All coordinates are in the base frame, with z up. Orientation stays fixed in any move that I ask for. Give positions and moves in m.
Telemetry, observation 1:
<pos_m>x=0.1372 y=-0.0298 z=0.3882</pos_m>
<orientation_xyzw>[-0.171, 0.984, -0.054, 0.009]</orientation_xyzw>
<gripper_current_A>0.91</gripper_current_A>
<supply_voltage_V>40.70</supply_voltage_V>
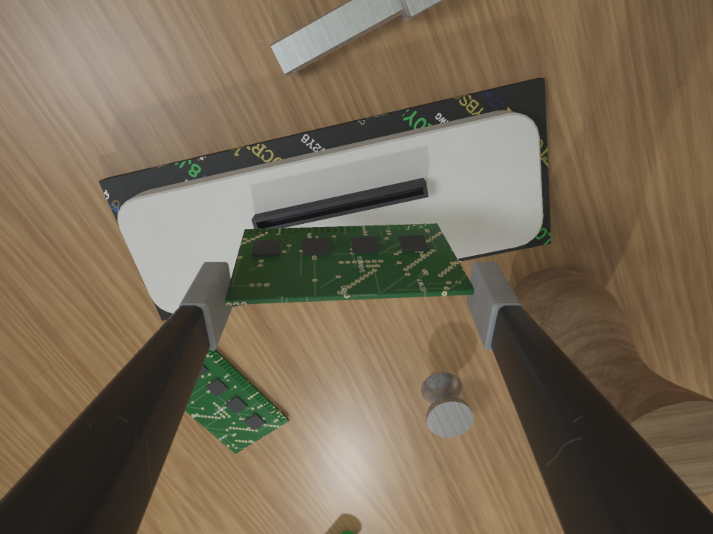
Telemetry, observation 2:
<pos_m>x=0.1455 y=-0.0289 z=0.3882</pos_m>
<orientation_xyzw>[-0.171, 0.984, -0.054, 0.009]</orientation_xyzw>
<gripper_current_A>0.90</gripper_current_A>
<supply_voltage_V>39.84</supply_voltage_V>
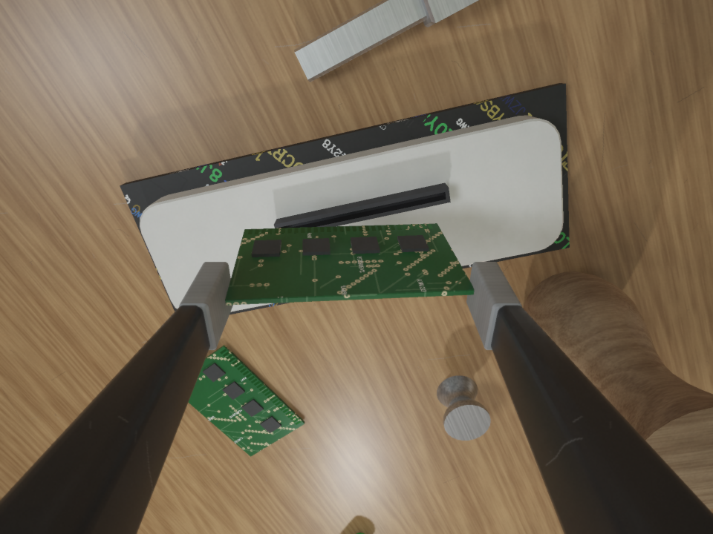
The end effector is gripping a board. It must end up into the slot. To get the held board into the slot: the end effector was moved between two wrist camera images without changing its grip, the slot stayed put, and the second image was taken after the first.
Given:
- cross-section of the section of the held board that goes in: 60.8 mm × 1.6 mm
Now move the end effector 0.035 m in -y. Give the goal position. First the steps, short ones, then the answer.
Now at x=0.1455 y=-0.0289 z=0.3882
Move by x=0.0000 y=-0.0350 z=0.0000
x: 0.1455 + 0.0000 = 0.1455
y: -0.0289 - 0.0350 = -0.0639
z: 0.3882 + 0.0000 = 0.3882
=> x=0.1455 y=-0.0639 z=0.3882
